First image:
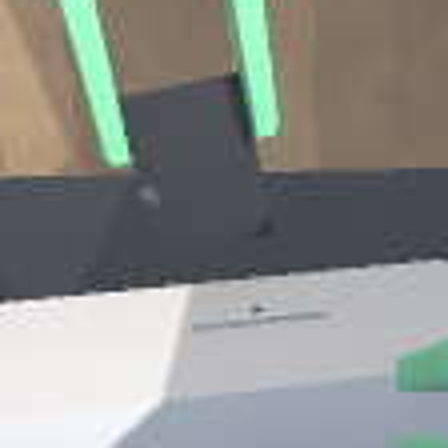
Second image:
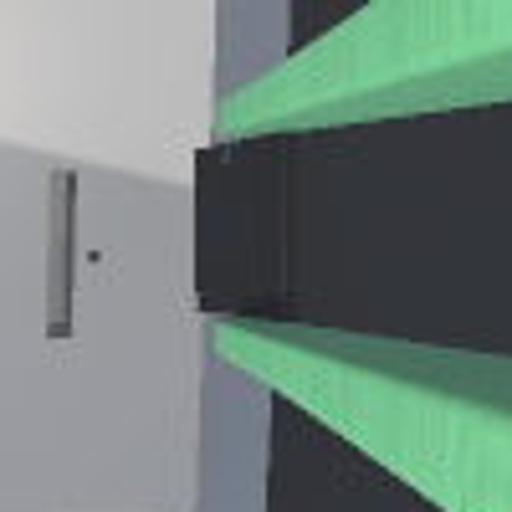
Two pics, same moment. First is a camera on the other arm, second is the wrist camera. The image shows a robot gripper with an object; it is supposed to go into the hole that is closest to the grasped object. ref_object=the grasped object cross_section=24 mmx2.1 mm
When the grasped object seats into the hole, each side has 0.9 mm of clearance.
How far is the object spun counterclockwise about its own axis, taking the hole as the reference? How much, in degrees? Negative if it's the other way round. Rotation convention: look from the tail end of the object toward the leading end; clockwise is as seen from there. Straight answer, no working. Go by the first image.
0

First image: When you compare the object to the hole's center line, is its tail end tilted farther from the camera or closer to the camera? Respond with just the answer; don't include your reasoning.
farther

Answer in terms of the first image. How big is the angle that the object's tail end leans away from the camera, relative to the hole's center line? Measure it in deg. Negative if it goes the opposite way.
6

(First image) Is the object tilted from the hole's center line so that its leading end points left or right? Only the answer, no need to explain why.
right

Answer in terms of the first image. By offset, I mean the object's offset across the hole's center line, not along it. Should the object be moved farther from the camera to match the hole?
No

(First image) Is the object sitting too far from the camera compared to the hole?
Yes
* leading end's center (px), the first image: (216, 246)
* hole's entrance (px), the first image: (261, 320)
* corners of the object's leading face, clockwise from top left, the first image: (156, 259), (273, 231), (275, 233), (157, 261)
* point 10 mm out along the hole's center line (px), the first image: (258, 270)
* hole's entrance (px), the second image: (61, 255)
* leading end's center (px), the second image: (202, 230)
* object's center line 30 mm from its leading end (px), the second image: (283, 226)
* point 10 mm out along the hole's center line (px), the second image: (68, 265)
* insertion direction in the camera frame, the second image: [-0.22, -0.11, 0.97]
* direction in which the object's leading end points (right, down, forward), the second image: [-0.34, 0.04, 0.94]
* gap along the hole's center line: 8.6 mm
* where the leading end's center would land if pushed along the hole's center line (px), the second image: (190, 223)
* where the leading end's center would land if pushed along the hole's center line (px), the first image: (218, 286)
